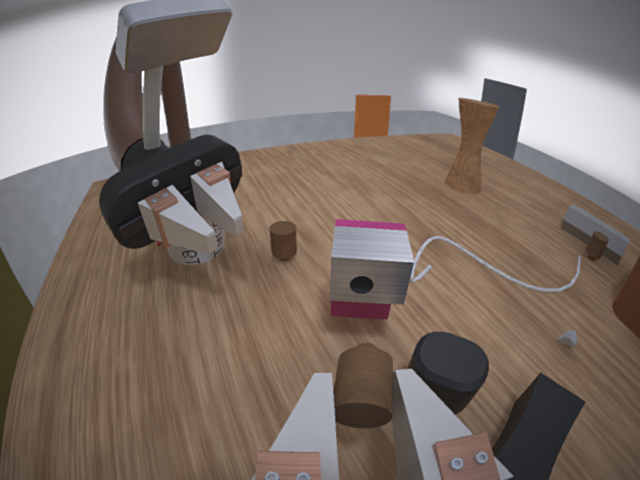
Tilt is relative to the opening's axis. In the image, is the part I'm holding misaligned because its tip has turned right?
Yes
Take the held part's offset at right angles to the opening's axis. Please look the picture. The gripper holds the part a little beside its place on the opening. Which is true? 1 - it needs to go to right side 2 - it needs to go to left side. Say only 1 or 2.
2
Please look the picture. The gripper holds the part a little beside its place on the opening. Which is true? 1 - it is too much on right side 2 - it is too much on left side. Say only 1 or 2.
1
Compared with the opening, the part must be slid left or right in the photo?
Left
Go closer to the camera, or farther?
Farther.
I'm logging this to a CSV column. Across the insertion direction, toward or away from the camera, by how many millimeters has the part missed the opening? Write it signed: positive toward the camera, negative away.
2.0
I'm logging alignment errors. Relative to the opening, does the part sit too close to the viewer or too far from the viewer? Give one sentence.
It sits too close to the viewer.
